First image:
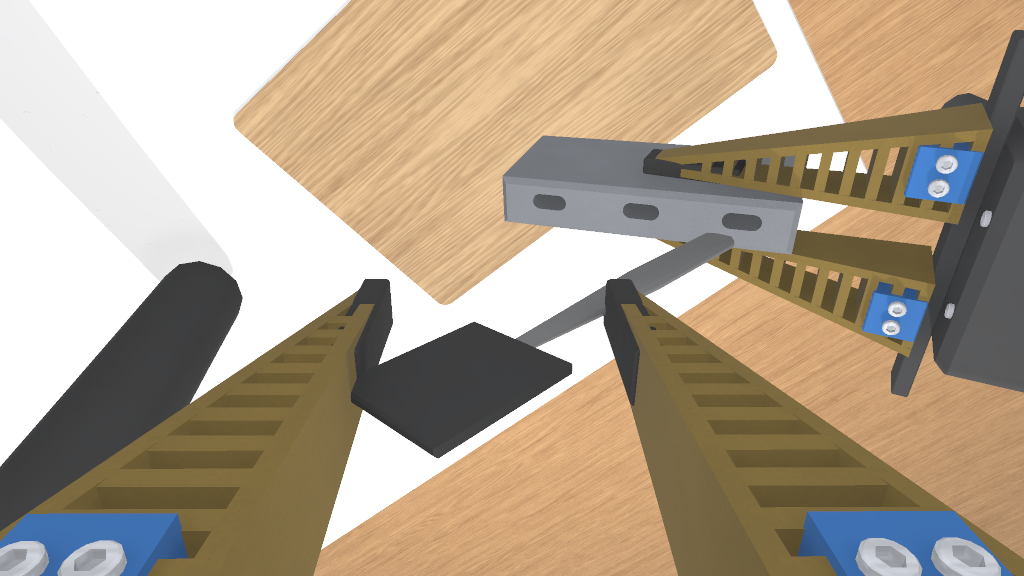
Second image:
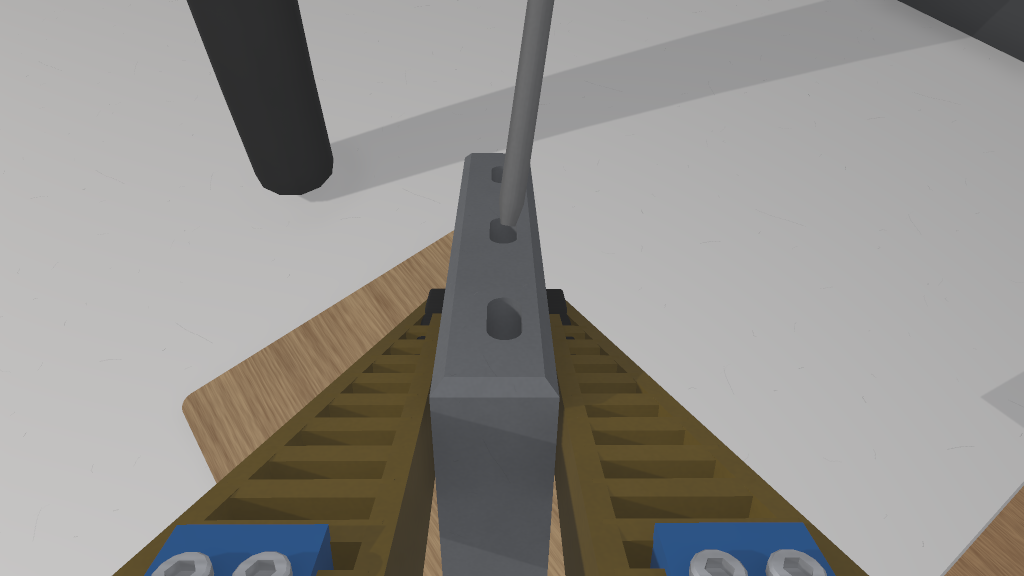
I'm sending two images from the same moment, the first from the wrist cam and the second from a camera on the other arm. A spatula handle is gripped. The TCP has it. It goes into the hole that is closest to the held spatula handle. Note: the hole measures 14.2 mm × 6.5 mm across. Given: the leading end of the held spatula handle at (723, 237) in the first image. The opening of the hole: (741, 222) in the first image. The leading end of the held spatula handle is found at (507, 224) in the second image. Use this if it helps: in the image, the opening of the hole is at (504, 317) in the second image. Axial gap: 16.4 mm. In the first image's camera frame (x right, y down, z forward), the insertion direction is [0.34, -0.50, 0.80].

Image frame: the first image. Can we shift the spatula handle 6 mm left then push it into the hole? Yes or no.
No. That move goes the wrong way. Tilt the spatula handle's tail end 22 deg right and 10 deg away from the camera, pivoting on its leading end. Shift the spatula handle 6 mm right. Then slide it straight in.
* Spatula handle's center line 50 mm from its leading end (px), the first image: (651, 275)
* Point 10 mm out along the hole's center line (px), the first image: (740, 233)
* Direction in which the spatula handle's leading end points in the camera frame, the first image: [0.67, -0.28, 0.69]
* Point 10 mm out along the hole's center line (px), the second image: (504, 270)
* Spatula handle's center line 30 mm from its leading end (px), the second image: (532, 52)
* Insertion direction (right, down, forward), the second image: [-0.01, 0.86, 0.51]
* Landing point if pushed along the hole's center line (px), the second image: (507, 301)
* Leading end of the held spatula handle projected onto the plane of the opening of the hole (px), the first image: (726, 219)
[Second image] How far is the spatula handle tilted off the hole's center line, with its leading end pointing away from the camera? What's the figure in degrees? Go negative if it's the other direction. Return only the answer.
-22
